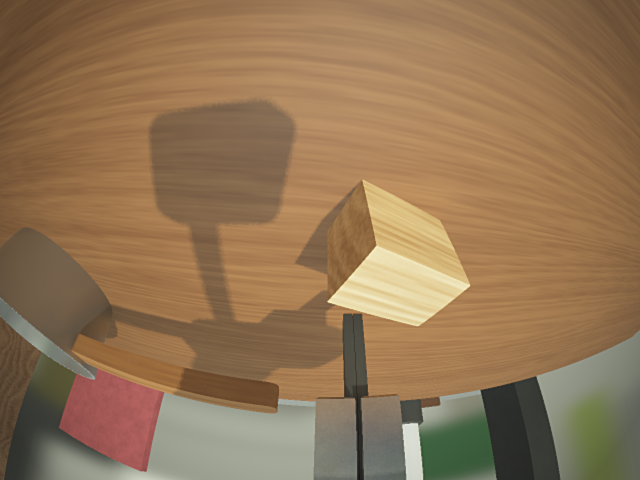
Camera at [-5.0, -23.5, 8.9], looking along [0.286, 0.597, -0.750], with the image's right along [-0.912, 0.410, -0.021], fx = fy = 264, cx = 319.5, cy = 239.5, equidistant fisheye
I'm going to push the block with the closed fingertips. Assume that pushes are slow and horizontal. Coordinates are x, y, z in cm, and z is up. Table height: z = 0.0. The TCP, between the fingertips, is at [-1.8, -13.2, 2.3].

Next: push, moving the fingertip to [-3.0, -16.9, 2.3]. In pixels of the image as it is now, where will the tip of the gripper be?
[348, 263]

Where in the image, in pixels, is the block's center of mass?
[393, 255]

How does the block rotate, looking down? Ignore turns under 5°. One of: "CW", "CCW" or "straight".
CW

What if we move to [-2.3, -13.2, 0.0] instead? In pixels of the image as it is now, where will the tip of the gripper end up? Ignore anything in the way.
[358, 279]

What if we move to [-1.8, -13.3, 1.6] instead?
[350, 306]
